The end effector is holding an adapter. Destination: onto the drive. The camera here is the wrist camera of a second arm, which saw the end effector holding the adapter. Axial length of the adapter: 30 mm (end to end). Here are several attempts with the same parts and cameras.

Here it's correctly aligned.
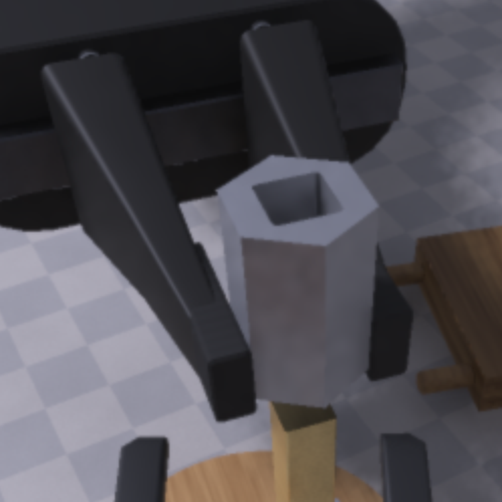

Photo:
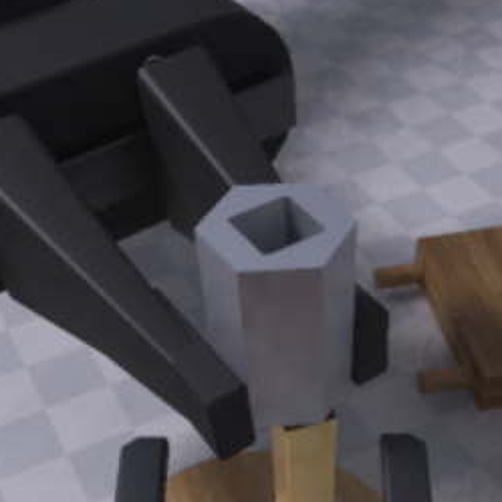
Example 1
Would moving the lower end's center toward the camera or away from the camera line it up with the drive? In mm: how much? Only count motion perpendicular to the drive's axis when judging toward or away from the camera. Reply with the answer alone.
away, 2 mm

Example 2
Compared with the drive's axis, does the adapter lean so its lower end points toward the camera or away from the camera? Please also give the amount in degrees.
0.0°

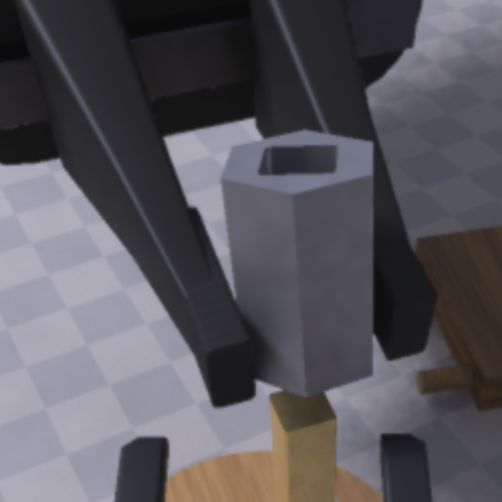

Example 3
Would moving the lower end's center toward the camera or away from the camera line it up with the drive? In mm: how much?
away, 4 mm

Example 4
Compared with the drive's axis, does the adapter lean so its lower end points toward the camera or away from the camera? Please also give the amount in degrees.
toward, 10.7°

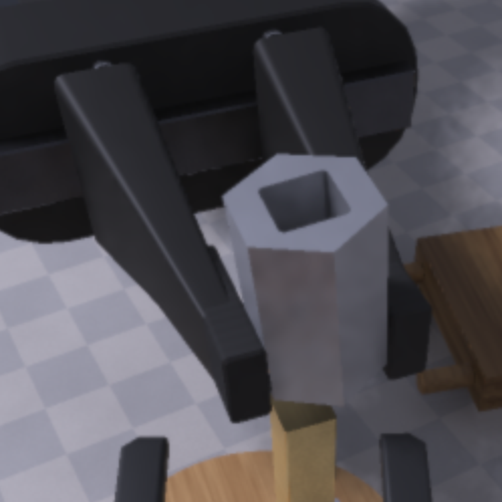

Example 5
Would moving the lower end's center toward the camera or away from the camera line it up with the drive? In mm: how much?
away, 1 mm

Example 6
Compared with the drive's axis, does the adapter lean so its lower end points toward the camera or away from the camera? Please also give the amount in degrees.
away, 3.6°
